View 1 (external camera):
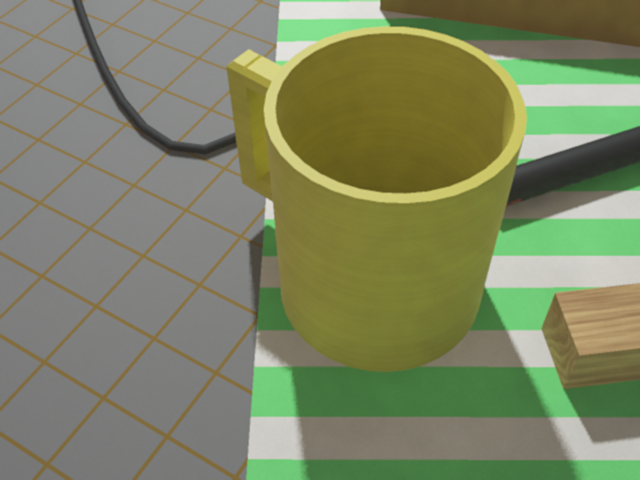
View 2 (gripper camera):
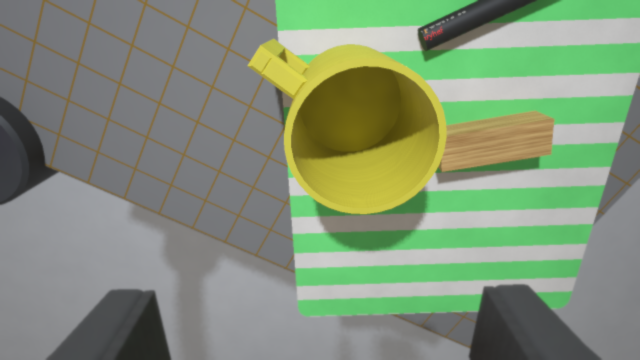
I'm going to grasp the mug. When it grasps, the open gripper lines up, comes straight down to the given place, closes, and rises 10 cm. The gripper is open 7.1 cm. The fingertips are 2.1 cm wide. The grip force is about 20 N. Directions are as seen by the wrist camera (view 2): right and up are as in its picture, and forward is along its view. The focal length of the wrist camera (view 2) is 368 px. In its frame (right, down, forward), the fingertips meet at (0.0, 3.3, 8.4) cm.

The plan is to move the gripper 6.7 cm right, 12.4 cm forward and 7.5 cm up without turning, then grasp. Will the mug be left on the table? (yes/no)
no

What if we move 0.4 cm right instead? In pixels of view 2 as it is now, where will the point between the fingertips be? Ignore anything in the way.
(339, 324)

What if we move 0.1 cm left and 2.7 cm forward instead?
(317, 289)

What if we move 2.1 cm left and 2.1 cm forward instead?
(244, 295)

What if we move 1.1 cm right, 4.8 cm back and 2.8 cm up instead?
(433, 230)

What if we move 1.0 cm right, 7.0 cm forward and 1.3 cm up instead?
(344, 227)

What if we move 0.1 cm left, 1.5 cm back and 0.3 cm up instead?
(312, 336)
